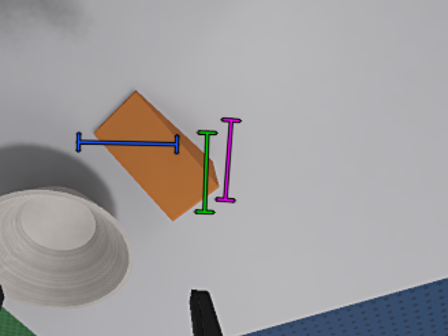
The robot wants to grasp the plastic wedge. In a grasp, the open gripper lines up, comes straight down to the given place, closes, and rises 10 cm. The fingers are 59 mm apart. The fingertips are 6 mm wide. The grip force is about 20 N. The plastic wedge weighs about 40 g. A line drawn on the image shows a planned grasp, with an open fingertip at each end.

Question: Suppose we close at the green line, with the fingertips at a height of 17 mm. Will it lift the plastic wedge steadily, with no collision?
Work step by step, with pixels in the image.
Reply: Open fingertips: (207, 132) and (204, 211)
Way in: clear.
The fingers overlap it by 12 mm from their tips.
They meet a corner or a slope.
That's too steep for friction to hold.
Answer: No.
